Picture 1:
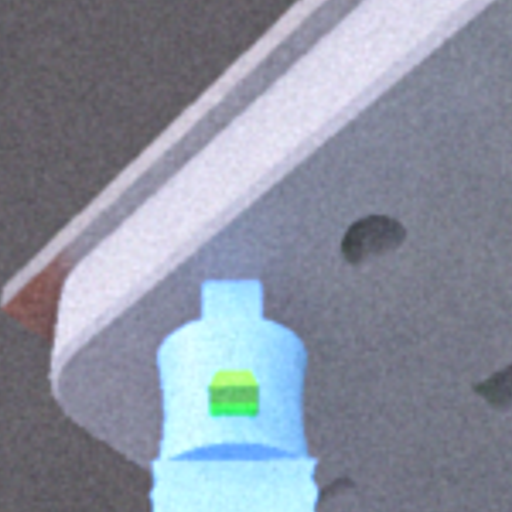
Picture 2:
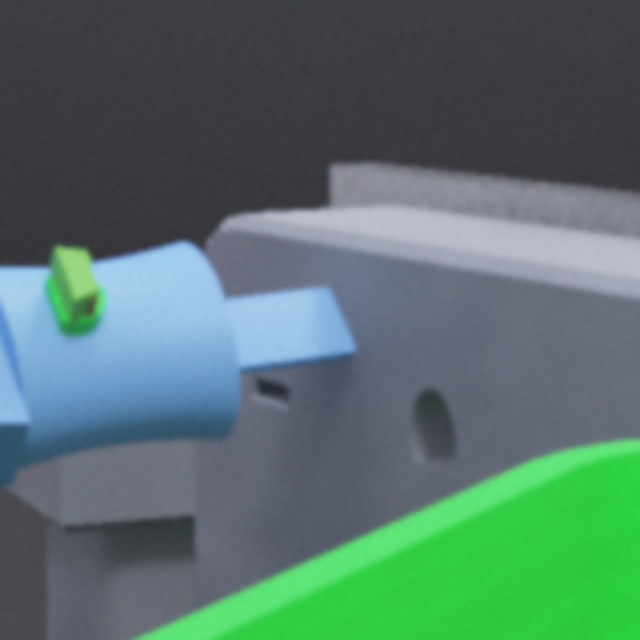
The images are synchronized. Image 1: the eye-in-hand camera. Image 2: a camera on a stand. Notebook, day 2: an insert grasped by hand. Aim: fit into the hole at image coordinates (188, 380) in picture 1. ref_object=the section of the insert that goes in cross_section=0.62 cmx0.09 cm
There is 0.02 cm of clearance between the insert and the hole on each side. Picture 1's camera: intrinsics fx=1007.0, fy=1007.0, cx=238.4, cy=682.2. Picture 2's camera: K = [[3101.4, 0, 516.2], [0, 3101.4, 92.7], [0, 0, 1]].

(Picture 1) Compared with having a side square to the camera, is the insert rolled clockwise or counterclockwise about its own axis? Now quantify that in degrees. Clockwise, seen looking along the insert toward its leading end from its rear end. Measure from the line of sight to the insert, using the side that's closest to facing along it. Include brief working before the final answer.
Across its leading end, its midline runs from (203, 284) to (260, 284)
Square to the camera, that would run from (203, 284) to (260, 283)
So it's rolled about 0°
Final answer: 0°

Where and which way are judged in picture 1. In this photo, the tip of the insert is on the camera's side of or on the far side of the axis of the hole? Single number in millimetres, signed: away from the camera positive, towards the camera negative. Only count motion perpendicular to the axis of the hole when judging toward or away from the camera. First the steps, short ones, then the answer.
Picture 1: leading end at (231, 284), hole at (188, 380)
Picture 2: leading end at (341, 322), hole at (270, 391)
Let g be the gap along the axis, d the offset away from picture 1's camera, and s the offset to the right in picture 1
s ≈ 4.6 mm
In picture 1 it looks -10.3 mm out along the axis: 0.7 g + 0.71 d - 0.02 s = -10.3
In picture 2 it looks -5.6 mm out along the axis: 0.92 g + 0.32 d - 0.23 s = -5.6
Solving: g = 0.1 mm, d = -14.5 mm
Final answer: -14.5

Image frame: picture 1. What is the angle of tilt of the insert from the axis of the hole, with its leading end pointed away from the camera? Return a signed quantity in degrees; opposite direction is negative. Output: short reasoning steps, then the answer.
Leading end at (231, 284)
20 mm back along its center line: (233, 429)
If it were straight, that would be at (228, 422)
The difference has a component of 6.8 px away from the camera
At about 7.04 px/mm, that's 6.8 / 7.04 = 1.0 mm
Its rear end leans asin(1.0 / 20) = 3° that way, so its leading end points towards the camera
Final answer: -3

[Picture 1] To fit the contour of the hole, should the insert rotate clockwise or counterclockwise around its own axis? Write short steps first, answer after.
Across its leading end, its midline runs from (203, 284) to (260, 284)
Matched to the hole, that would run from (211, 299) to (252, 268)
So it's rolled about 44° clockwise
Final answer: Counterclockwise
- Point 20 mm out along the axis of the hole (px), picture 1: (182, 510)
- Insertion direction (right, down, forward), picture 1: [0.01, -0.88, 0.48]
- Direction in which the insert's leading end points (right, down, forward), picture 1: [-0.01, -0.90, 0.44]
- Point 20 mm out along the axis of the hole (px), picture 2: (23, 413)
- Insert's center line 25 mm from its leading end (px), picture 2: (14, 366)
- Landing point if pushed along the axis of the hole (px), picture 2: (344, 322)
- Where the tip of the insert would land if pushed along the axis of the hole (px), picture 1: (231, 282)
